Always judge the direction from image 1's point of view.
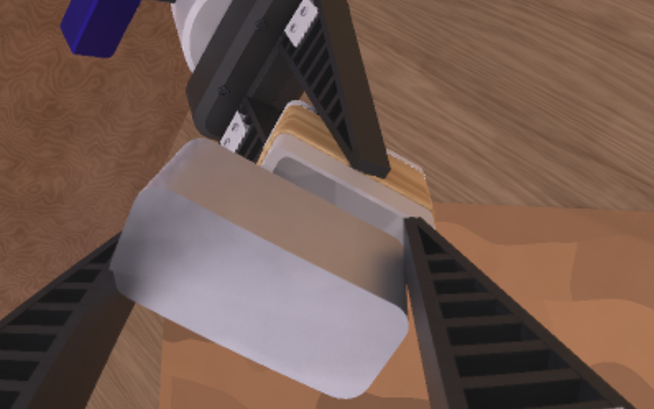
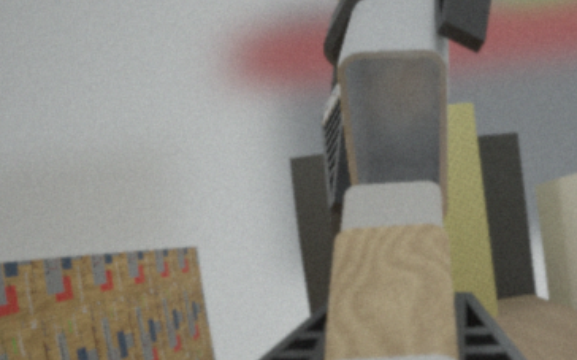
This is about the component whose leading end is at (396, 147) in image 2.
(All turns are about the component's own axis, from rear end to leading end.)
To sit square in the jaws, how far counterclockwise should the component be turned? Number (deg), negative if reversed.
30
